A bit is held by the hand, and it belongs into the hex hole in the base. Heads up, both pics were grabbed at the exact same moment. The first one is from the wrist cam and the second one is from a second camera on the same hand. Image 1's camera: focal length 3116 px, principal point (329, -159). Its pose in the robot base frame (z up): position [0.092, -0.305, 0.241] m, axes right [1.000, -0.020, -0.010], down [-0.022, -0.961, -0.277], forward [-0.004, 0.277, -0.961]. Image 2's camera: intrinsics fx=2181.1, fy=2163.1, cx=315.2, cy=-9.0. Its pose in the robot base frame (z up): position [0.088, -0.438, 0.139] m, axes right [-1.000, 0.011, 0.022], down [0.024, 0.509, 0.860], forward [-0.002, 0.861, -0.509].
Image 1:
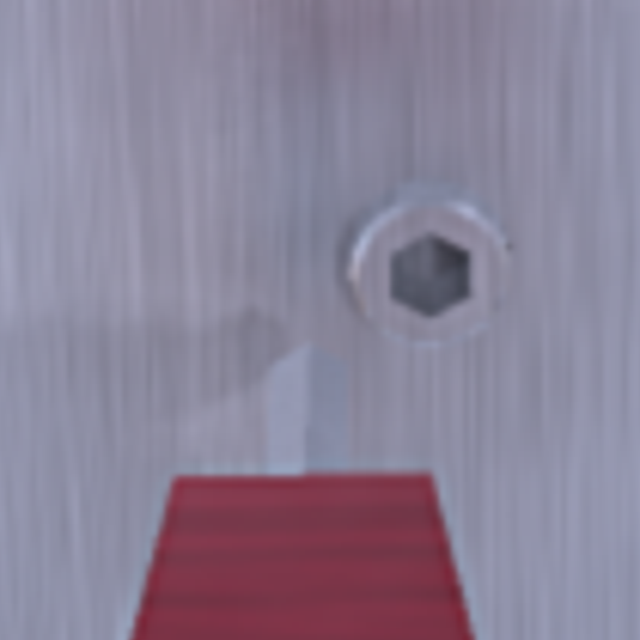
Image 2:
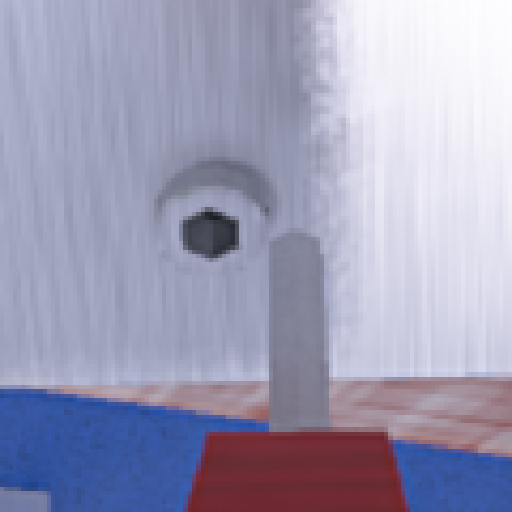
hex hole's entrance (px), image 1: (430, 275)
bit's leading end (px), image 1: (310, 382)
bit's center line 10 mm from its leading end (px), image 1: (308, 453)
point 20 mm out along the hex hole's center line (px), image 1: (444, 430)
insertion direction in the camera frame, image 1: [0.00, -0.25, 0.97]
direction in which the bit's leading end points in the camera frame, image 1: [0.01, -0.19, 0.98]
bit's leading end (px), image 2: (296, 250)
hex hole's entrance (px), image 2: (210, 234)
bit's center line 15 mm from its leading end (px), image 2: (299, 386)
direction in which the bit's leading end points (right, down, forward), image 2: [-0.02, -0.53, 0.85]
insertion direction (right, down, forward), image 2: [-0.01, -0.48, 0.87]
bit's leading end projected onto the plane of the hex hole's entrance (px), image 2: (295, 199)
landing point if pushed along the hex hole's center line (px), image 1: (311, 331)

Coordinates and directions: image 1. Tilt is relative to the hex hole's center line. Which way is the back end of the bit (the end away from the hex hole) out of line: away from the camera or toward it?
Toward it

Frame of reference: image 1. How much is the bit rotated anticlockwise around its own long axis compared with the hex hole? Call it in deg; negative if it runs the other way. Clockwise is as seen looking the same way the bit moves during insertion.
0.0

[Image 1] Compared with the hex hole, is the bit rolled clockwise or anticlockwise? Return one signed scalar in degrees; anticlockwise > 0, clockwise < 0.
0.0

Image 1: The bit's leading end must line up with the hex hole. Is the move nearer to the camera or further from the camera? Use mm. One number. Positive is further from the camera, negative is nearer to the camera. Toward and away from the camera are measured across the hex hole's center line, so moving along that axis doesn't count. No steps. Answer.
-3.1

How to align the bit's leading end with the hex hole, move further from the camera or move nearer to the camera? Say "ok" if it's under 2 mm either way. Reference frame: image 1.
nearer

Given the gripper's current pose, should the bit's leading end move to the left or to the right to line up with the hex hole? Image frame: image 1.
right
